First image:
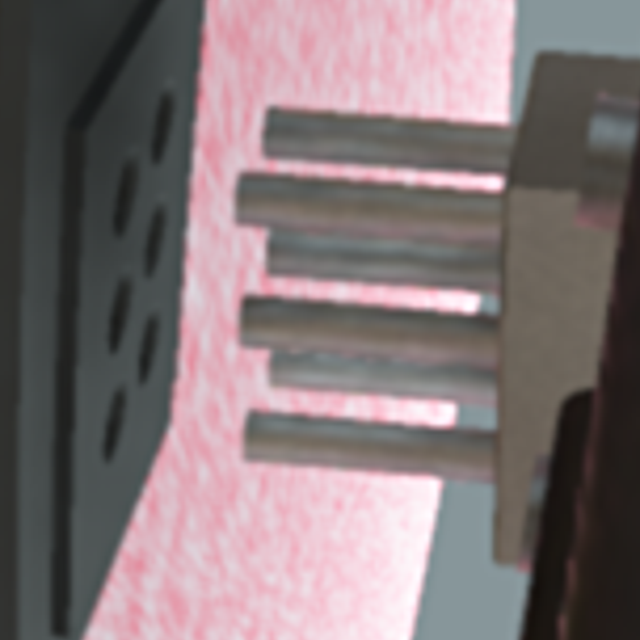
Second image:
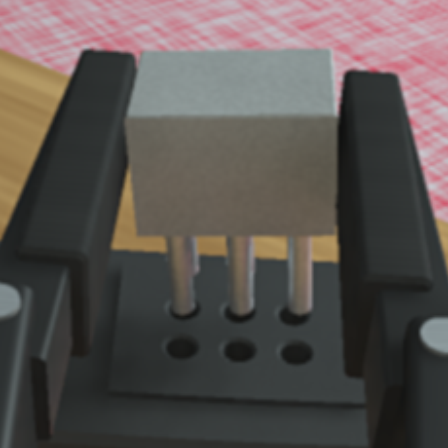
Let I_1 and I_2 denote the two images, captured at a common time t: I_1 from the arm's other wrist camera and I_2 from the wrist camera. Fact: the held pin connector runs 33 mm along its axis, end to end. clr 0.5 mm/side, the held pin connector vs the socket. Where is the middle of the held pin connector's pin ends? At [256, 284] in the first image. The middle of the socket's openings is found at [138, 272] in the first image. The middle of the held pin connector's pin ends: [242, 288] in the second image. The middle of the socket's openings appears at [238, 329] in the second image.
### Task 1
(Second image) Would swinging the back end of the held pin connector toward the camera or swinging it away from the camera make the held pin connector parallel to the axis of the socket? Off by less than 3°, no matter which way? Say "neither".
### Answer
neither

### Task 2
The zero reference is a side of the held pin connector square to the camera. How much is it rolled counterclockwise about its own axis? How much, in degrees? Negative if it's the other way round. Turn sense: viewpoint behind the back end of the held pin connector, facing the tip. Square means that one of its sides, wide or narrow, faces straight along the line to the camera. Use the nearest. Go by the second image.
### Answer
-4

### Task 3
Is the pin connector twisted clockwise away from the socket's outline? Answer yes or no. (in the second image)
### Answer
Yes

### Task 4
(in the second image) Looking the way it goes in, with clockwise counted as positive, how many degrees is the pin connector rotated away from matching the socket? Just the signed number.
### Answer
+2
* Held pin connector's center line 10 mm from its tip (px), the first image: [424, 298]
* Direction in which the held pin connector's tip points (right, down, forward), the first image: [-1.00, -0.08, -0.02]
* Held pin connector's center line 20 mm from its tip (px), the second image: [237, 168]
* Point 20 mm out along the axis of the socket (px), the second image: [249, 219]
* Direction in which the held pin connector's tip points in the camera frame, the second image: [0.03, 0.86, 0.51]
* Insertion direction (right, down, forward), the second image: [-0.08, 0.84, 0.53]
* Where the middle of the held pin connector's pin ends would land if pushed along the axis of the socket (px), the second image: [238, 324]
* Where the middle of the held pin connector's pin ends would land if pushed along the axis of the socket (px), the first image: [143, 263]

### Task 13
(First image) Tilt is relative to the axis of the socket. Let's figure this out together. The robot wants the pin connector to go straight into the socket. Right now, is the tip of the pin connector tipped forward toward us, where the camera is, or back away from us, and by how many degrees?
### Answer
Back away from us, 2 degrees.

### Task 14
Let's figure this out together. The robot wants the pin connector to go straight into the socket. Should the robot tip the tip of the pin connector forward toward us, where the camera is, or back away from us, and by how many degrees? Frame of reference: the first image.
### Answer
Forward toward us, 2 degrees.
